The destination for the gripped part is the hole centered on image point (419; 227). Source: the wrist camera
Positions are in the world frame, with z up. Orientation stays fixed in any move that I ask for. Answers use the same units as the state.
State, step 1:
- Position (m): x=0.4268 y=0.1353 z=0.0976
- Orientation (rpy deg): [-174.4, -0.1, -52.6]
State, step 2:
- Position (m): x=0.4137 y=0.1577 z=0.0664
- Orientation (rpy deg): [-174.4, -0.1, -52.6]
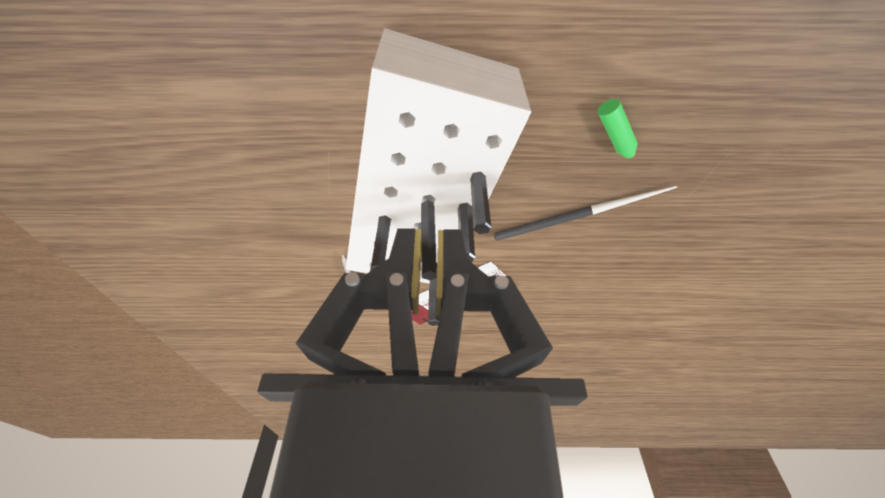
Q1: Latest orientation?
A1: [-174.4, -0.1, -52.6]
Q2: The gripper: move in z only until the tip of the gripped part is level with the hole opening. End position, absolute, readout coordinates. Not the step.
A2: x=0.4137 y=0.1577 z=0.0601
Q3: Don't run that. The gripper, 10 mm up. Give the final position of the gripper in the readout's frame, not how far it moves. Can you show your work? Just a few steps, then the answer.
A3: Now at x=0.4137 y=0.1577 z=0.0664
Move by x=0.0000 y=0.0000 z=0.0100
x: 0.4137 + 0.0000 = 0.4137
y: 0.1577 + 0.0000 = 0.1577
z: 0.0664 + 0.0100 = 0.0764
Final answer: x=0.4137 y=0.1577 z=0.0764
